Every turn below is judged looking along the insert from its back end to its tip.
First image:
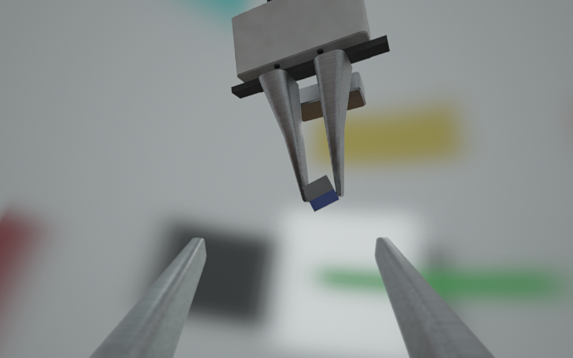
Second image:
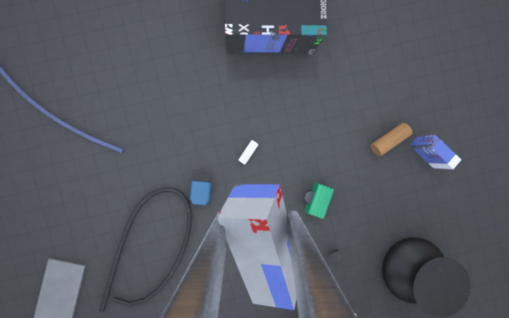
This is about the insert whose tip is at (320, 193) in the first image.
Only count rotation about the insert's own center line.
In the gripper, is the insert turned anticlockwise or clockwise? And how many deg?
17 deg clockwise
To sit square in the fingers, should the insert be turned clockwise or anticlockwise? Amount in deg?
17 deg anticlockwise
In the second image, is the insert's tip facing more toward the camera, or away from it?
Away
